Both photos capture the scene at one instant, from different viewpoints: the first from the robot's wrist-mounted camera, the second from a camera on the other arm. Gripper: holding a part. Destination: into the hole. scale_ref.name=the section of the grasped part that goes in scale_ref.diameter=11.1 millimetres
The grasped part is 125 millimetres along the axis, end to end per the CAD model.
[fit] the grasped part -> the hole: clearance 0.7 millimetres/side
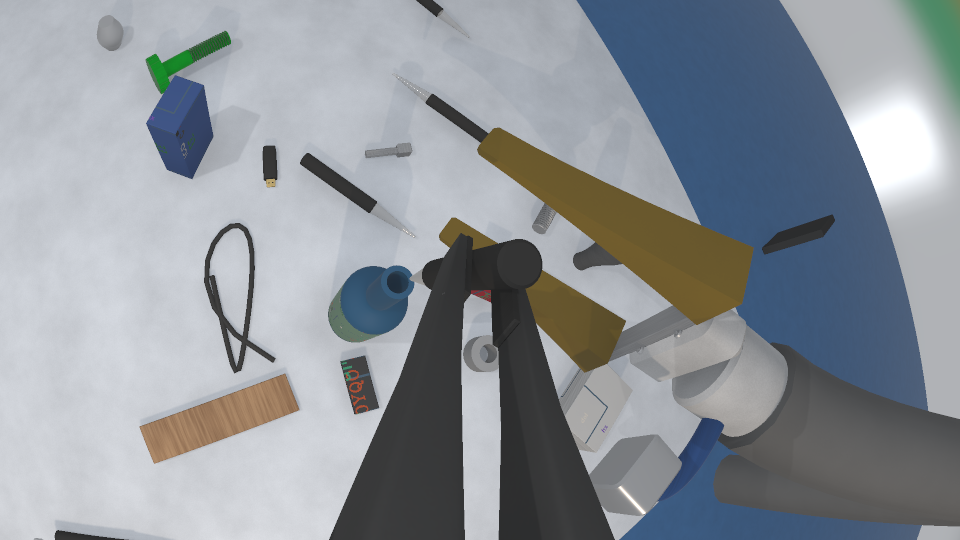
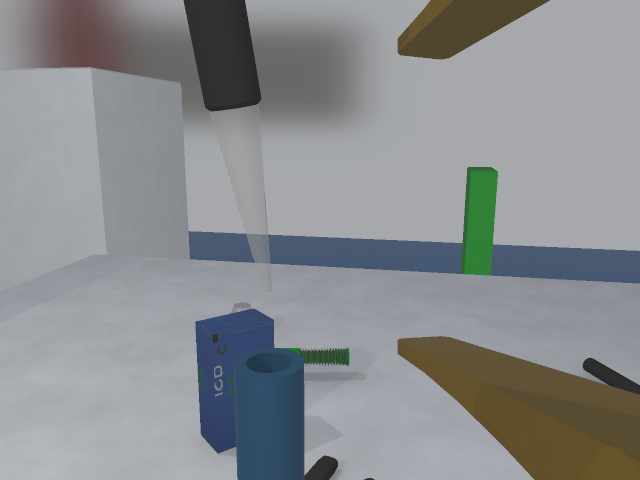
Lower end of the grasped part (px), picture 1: (411, 278)
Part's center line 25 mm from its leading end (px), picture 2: (250, 195)
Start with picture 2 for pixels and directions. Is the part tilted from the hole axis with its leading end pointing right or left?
Right
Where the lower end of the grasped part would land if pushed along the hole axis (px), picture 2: (269, 367)
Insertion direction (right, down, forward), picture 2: [0.00, 0.98, 0.21]
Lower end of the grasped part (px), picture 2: (267, 290)
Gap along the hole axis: 21 mm
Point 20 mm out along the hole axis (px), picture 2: (267, 290)
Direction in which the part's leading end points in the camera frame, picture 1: [-0.37, 0.05, 0.93]
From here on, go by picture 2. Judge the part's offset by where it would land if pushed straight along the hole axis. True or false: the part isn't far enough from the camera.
True
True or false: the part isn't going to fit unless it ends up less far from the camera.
False
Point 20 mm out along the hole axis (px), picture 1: (407, 274)
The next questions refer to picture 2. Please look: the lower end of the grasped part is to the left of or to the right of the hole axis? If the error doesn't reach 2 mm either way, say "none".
none
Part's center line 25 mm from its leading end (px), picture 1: (423, 277)
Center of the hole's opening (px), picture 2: (269, 362)
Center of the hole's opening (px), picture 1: (397, 282)
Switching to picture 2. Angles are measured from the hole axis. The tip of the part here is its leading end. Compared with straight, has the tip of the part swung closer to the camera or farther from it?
farther
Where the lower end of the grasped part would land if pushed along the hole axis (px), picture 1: (401, 286)
